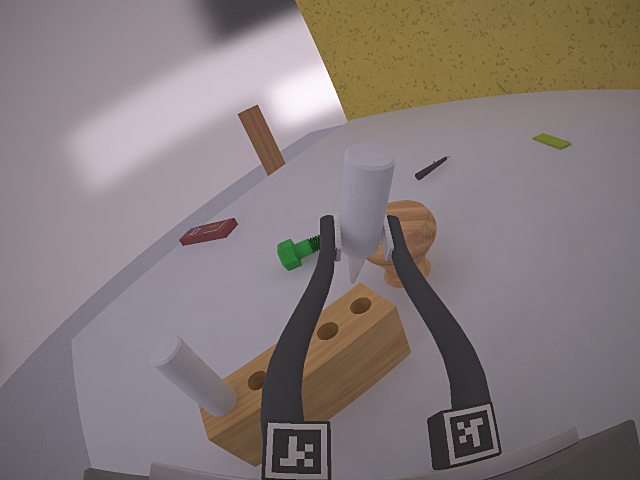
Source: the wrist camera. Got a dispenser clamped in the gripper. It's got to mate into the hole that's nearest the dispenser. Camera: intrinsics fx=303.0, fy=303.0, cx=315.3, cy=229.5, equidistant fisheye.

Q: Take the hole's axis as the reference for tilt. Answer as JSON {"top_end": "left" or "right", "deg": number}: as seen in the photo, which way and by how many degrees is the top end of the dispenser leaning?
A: {"top_end": "right", "deg": 19}

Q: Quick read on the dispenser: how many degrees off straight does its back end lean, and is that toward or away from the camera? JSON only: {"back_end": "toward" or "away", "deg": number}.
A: {"back_end": "toward", "deg": 20}

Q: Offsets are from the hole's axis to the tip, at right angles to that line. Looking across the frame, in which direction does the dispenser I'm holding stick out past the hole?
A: To the right.

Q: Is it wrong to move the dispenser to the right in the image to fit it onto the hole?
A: Yes

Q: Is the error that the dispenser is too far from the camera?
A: Yes

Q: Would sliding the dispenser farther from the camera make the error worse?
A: Yes
